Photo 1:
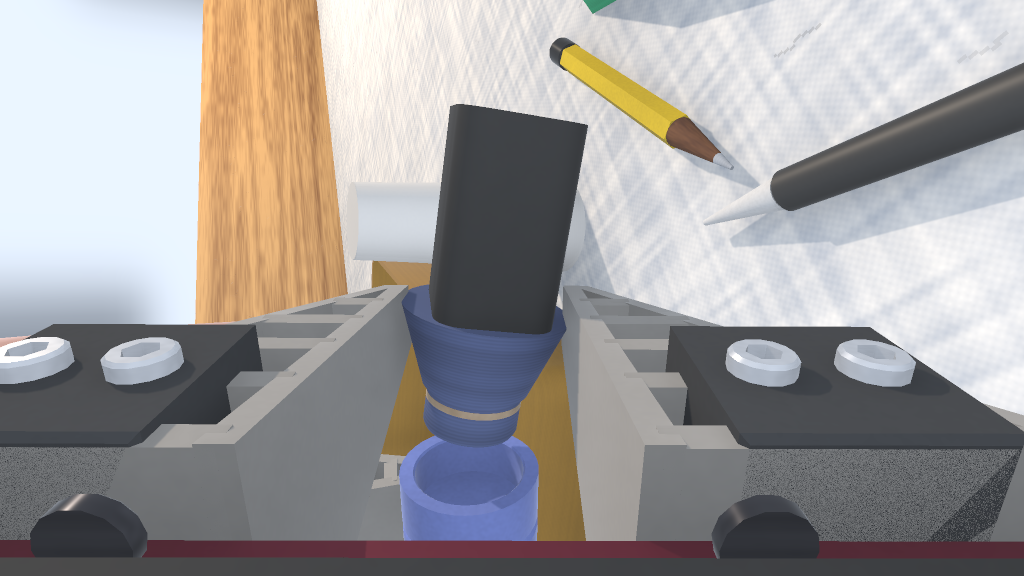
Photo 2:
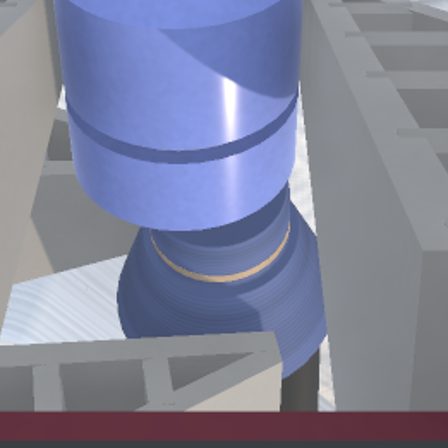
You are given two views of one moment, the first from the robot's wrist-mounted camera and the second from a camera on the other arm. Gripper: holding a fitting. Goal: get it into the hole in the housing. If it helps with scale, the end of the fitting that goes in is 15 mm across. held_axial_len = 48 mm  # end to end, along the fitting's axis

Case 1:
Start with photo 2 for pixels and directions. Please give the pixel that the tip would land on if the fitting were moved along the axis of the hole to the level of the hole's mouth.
(216, 144)
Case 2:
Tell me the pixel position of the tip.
(216, 187)
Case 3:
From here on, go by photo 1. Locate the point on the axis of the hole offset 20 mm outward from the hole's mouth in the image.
(466, 352)
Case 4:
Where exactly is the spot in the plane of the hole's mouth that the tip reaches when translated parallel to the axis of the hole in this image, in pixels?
(470, 454)
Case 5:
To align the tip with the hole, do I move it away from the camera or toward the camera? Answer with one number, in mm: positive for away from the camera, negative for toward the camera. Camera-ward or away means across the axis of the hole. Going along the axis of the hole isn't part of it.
-3.2
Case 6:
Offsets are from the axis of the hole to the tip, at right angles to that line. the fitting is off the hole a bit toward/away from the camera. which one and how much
away, 3.2 mm
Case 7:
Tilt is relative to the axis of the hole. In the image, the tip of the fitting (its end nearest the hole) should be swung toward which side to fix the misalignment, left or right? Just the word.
right
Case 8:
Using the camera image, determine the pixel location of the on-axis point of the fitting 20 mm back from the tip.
(487, 304)
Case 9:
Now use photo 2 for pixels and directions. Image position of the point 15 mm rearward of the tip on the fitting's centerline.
(224, 266)
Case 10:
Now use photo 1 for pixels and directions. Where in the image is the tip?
(469, 423)
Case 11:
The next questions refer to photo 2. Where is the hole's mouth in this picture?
(184, 148)
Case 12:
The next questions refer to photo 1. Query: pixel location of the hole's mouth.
(469, 467)
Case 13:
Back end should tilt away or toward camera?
toward
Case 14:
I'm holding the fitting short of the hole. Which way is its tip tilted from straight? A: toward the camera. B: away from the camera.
A
